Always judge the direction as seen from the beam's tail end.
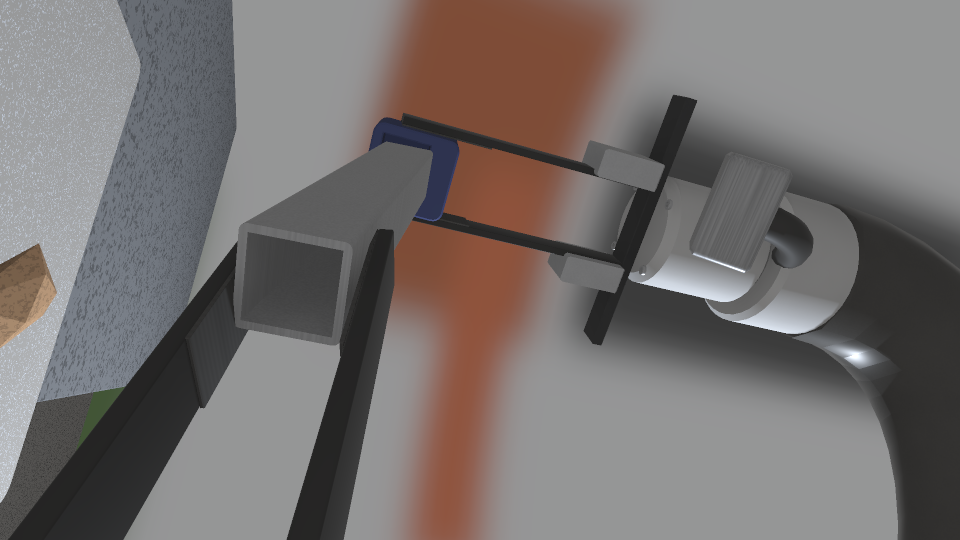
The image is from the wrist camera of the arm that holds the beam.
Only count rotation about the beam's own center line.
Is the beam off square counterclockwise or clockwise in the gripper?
Clockwise

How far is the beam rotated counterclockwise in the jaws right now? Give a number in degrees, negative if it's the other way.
-9
